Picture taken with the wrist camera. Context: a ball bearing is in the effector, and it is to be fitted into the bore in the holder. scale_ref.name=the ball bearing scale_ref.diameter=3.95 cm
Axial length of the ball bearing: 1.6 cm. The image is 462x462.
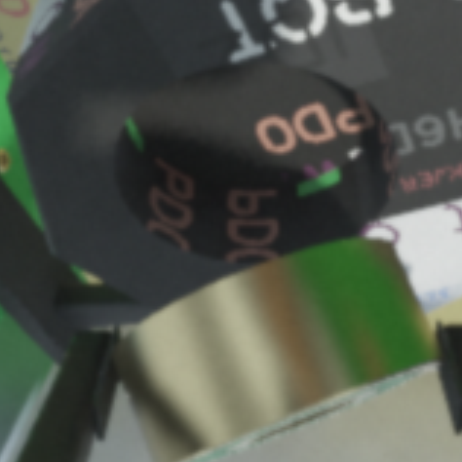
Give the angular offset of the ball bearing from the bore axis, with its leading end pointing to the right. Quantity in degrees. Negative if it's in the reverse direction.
-22
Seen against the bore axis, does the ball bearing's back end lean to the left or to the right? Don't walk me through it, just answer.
Right
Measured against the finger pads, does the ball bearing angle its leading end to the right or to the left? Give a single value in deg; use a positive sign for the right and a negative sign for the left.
-21
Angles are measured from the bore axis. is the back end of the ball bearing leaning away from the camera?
yes
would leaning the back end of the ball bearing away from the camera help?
no
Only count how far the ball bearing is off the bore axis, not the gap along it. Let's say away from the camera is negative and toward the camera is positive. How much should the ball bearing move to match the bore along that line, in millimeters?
+4.1 mm
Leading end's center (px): (255, 305)
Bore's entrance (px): (256, 175)
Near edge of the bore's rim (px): (256, 62)
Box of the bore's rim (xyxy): [114, 62, 397, 263]
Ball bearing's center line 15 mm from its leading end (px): (298, 412)
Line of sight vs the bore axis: 46°
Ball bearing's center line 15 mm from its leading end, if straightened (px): (255, 408)
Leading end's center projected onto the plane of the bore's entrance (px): (255, 195)
